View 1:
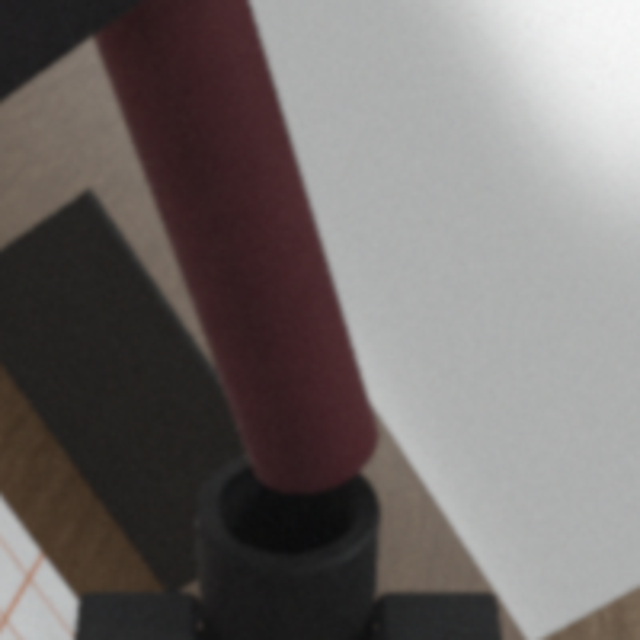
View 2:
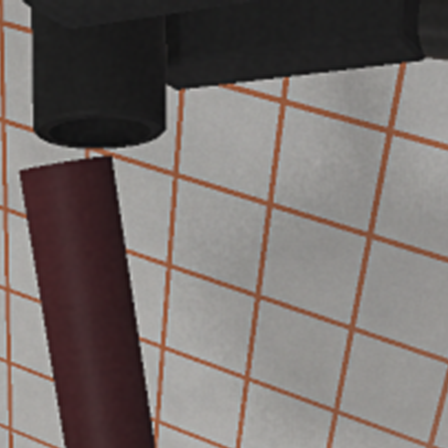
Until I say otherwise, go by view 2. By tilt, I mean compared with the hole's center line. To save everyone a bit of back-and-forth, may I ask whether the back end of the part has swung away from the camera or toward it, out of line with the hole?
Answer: Away
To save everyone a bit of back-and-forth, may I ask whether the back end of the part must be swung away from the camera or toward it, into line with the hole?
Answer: Toward
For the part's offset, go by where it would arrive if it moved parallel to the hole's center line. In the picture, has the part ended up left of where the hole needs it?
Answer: Yes
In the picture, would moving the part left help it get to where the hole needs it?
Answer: No
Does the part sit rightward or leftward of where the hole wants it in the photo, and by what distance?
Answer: Leftward, 3.9 mm
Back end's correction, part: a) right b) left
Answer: b
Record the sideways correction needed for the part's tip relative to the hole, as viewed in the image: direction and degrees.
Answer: Right, 8°
